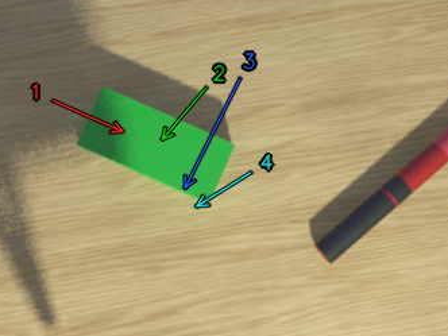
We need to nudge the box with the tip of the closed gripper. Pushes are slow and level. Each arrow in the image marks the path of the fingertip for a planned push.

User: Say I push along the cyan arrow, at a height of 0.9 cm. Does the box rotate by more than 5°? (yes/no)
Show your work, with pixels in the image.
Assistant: The push goes from (251, 172) to (196, 206).
In the image, it goes mostly left.
The center of mass is at (156, 146).
The push's line passes below the center of mass.
Pushing left, below the center of mass, turns it clockwise.
Answer: yes
